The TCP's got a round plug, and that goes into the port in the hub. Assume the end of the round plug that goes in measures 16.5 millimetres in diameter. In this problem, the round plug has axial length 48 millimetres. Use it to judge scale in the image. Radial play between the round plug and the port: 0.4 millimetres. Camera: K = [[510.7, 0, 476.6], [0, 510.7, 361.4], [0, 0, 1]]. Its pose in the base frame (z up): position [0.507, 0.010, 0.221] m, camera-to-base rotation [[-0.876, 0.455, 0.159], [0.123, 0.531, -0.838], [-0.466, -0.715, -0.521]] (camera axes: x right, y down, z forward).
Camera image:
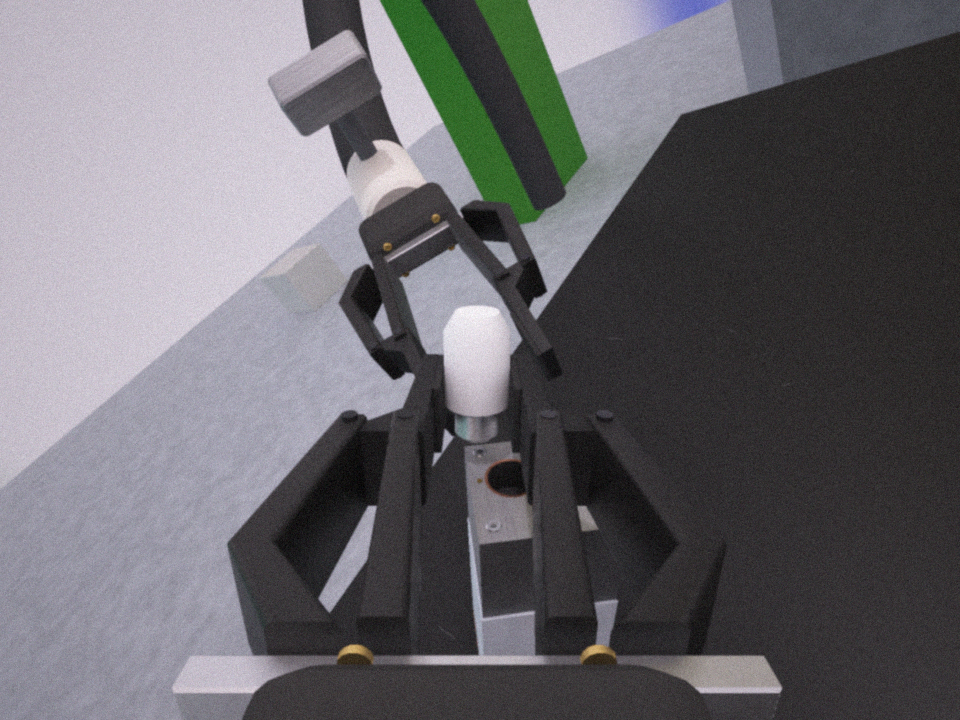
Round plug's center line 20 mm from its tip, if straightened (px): (475, 392)
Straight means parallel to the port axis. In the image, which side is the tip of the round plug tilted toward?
Left
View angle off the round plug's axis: 61°
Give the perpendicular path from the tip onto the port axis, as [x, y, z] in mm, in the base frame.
[-9.1, 15.5, -4.5]
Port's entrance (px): (511, 477)
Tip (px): (477, 435)
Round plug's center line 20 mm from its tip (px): (477, 386)
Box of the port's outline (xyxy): [487, 460, 534, 495]
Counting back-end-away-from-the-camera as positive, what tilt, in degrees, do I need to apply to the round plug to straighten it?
-12 degrees
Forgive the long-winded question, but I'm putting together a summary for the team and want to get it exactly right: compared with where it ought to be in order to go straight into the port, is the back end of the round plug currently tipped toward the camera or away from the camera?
Away
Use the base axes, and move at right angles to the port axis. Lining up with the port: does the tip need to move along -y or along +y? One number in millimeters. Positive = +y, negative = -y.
15.5
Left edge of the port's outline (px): (487, 477)
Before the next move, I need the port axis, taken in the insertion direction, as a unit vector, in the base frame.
[0.44, 0.00, -0.90]
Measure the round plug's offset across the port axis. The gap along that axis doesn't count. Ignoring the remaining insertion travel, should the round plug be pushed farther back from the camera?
No.
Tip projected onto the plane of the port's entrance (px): (477, 451)
